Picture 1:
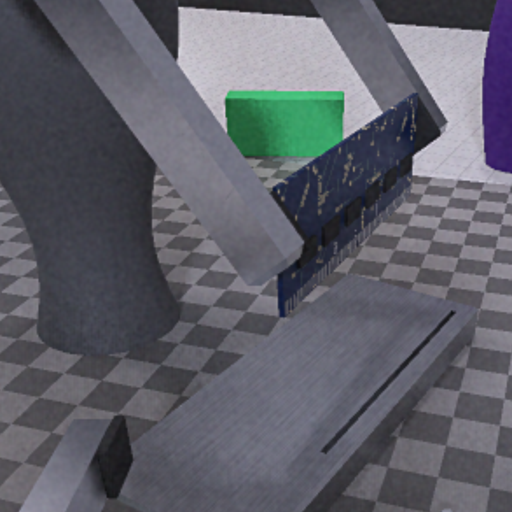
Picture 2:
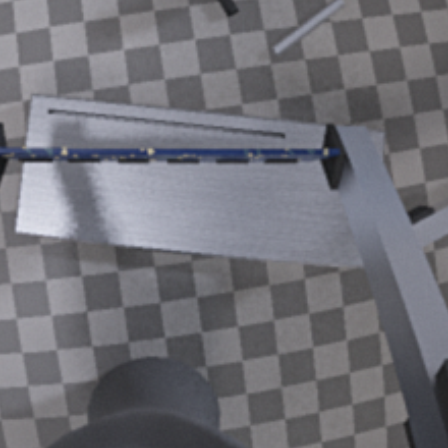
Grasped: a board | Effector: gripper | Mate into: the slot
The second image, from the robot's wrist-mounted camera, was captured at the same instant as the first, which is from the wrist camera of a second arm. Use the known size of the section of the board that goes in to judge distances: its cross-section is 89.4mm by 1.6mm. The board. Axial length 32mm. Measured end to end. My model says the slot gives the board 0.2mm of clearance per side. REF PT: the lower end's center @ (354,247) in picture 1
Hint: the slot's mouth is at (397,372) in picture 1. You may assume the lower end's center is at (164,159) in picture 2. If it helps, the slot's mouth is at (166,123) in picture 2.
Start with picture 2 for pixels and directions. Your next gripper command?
Turn the board 5.8° clockwise, as seen from its top. Shift the board 0.8 mm to the right and 16.0 mm toward the top of the picture. Then push it straight in.
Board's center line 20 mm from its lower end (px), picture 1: (356,177)
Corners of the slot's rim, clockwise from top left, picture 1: (449,312), (454,314), (329,450), (323,447)
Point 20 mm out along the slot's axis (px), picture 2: (166,115)
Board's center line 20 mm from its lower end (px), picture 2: (164,155)
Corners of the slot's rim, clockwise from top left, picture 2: (53,109), (280,132), (280,137), (52,114)
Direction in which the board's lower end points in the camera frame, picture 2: [0.04, 0.13, 0.99]
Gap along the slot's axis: 37.9 mm
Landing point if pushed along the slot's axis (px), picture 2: (164,166)
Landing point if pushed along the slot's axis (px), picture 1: (351,358)
